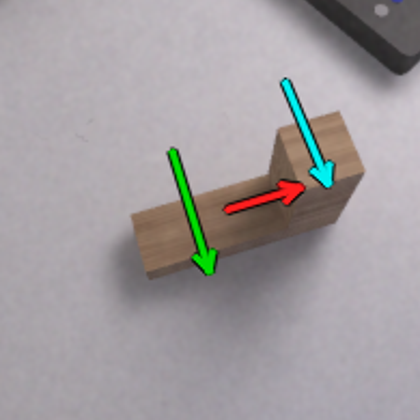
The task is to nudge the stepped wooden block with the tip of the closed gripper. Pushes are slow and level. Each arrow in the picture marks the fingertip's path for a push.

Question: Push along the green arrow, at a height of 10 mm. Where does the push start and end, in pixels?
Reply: From (172, 151) to (209, 271)

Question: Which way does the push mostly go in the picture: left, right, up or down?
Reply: down

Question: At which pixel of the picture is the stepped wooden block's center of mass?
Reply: (268, 199)

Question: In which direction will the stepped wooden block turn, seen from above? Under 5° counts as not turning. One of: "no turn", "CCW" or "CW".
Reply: CCW
